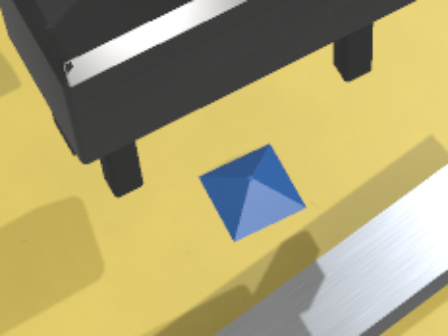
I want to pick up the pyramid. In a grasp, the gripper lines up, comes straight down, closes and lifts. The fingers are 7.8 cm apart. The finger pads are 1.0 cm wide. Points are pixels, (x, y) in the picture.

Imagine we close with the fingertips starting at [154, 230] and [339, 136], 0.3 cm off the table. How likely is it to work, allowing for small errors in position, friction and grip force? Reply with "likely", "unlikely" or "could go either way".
unlikely
